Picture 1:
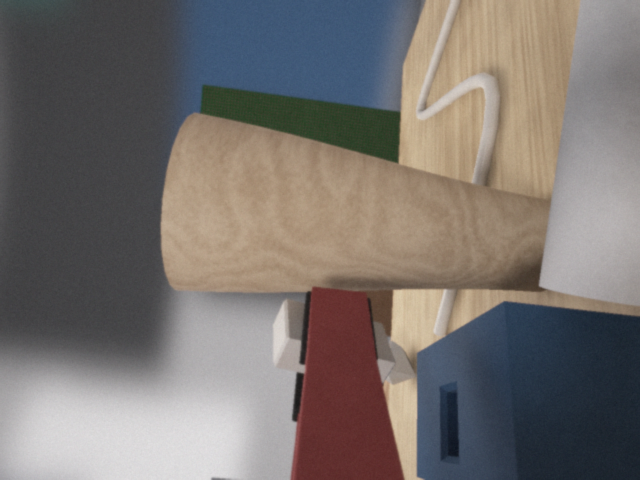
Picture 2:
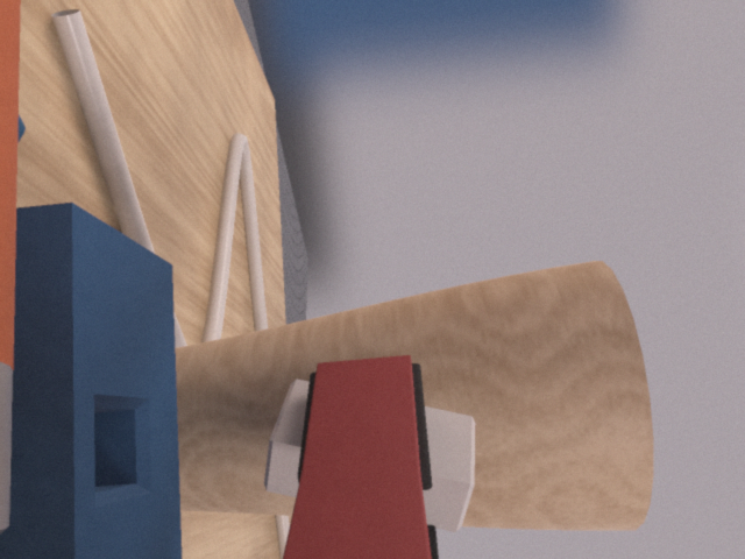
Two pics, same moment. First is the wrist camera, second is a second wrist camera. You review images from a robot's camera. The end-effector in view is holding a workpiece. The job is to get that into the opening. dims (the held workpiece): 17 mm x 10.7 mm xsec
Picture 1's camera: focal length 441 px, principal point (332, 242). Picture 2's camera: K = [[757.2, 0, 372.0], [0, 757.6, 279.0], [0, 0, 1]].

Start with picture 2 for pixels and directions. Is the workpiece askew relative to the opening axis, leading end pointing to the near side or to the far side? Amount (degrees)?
near side, 3.9 deg
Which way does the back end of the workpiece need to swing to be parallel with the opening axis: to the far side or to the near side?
near side
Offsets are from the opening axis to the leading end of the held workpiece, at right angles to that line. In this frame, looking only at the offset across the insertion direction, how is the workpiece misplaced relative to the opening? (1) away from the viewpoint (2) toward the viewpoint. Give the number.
1
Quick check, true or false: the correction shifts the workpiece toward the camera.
True
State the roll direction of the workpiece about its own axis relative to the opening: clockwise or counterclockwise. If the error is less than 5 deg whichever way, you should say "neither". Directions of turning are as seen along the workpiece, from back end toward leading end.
counterclockwise
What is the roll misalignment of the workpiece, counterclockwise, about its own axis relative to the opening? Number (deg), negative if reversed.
+38.6
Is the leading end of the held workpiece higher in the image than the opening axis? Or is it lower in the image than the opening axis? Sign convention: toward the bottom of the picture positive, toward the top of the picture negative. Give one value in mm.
0
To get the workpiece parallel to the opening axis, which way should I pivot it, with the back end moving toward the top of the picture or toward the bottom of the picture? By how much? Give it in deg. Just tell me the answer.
up, 16.6 deg
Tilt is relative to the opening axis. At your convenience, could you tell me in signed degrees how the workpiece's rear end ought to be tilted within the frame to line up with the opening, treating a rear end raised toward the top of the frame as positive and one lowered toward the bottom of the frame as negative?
+16.6°
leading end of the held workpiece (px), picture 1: (382, 355)
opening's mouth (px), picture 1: (448, 422)
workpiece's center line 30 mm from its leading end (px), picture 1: (289, 333)
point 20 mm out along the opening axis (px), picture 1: (380, 415)
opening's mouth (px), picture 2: (124, 447)
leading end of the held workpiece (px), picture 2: (277, 432)
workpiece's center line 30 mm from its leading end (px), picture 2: (450, 469)
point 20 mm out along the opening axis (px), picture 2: (256, 436)
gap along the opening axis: 20 mm
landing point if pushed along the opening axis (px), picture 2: (163, 441)
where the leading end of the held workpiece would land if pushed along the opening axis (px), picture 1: (447, 362)
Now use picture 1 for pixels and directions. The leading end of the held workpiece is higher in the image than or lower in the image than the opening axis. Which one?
higher
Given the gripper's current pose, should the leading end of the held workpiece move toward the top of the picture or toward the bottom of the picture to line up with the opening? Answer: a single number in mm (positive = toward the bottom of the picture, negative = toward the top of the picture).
+17
